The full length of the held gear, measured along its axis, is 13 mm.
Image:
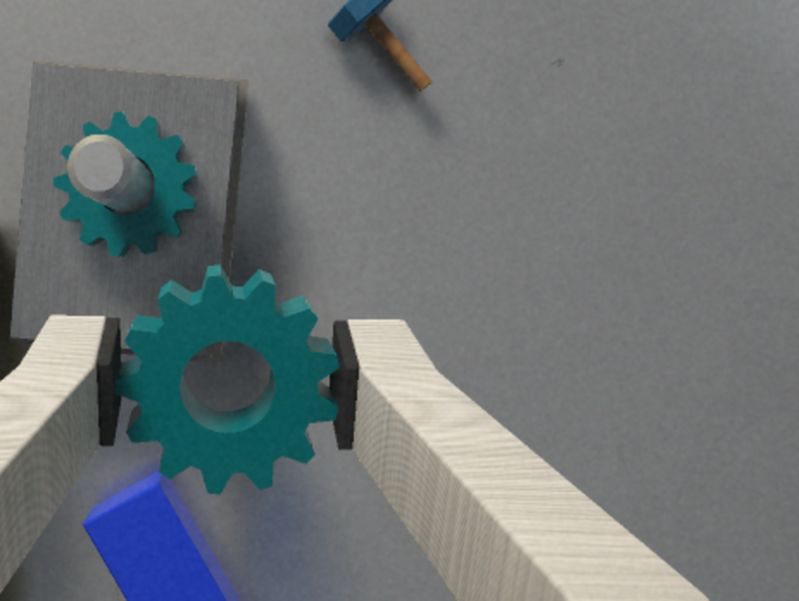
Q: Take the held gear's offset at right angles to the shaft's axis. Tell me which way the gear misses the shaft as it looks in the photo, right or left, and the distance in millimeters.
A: Right, 25 millimeters
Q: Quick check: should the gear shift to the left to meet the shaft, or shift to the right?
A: It should shift to the left.
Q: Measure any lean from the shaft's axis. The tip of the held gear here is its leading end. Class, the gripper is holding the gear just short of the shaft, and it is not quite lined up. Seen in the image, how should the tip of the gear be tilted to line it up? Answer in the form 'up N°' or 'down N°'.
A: down 7°
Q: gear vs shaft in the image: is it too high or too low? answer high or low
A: low
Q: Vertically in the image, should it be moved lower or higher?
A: Higher
